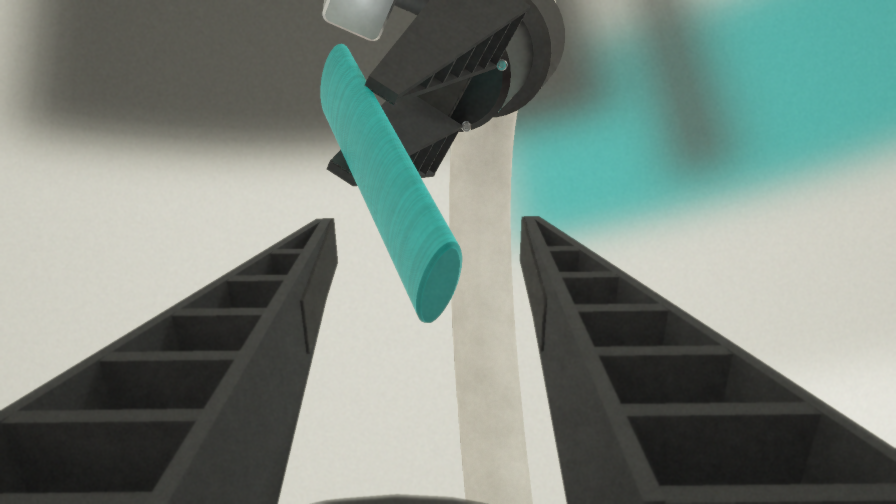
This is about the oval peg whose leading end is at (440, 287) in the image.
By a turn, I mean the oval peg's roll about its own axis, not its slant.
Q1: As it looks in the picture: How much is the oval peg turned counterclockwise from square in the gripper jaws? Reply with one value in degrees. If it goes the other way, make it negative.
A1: 16.3

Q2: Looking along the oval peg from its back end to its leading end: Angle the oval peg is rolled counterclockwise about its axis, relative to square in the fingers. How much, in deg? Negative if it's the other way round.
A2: -16.3

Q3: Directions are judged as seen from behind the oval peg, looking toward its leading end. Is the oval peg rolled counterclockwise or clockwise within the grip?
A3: Clockwise
